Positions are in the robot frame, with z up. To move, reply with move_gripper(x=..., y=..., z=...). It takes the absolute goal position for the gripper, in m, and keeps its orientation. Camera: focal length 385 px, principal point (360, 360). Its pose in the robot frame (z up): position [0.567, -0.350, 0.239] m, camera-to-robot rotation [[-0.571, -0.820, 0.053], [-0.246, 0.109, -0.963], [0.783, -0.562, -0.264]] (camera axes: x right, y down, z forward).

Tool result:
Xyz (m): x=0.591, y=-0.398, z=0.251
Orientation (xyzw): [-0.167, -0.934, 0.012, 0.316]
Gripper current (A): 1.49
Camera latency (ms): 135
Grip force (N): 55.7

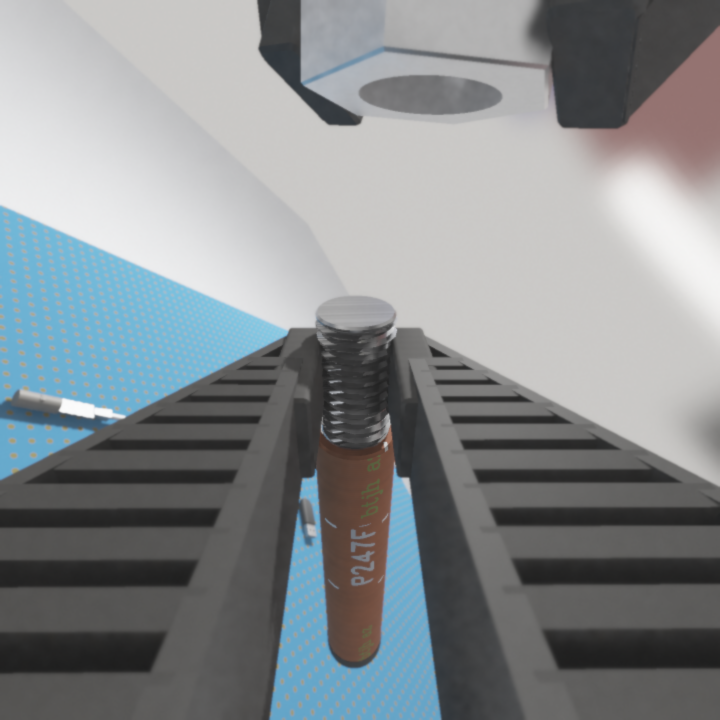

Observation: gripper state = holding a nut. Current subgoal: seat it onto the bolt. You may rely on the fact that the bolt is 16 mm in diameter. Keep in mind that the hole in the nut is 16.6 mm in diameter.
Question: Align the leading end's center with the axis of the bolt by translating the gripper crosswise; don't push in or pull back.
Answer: move_gripper(x=0.602, y=-0.407, z=0.245)

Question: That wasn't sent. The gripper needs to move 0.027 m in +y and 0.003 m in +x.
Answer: move_gripper(x=0.594, y=-0.371, z=0.251)
